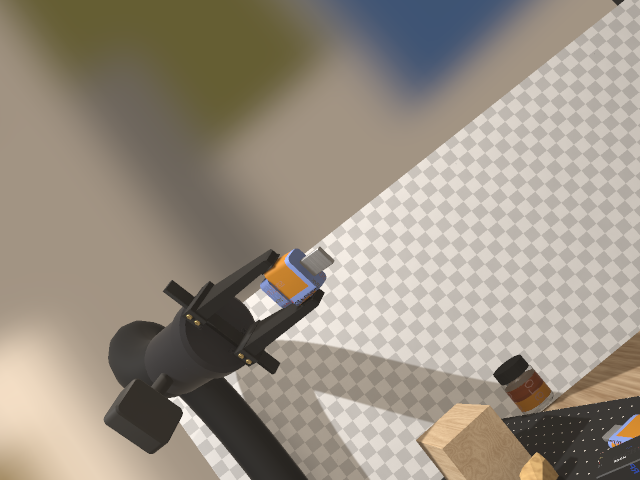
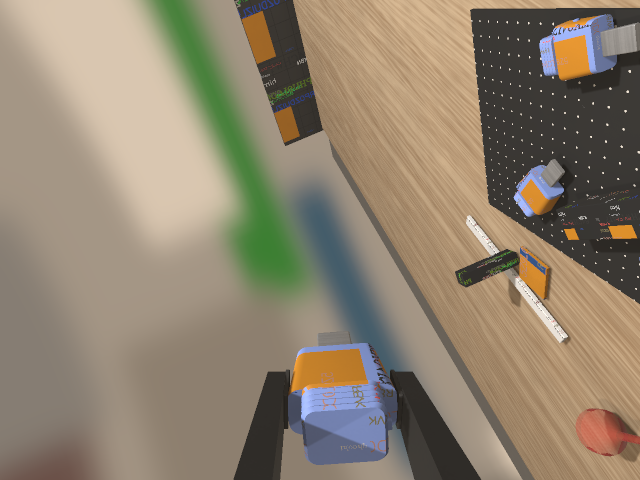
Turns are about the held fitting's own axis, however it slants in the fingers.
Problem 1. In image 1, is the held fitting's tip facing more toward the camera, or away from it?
Toward
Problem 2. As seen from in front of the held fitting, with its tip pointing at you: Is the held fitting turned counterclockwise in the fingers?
No
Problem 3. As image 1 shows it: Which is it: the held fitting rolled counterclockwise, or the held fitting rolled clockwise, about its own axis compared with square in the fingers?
Clockwise
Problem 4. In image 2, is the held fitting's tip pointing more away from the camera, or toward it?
Away
